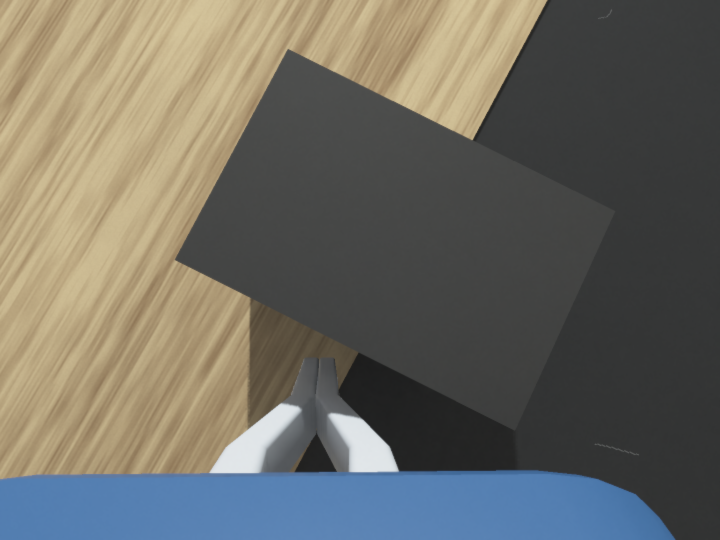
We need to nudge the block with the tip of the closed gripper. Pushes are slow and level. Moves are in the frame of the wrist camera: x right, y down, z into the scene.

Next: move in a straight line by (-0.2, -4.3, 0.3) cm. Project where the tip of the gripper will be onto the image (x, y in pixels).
(313, 245)

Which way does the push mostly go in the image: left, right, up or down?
up

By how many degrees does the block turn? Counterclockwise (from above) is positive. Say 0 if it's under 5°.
-23
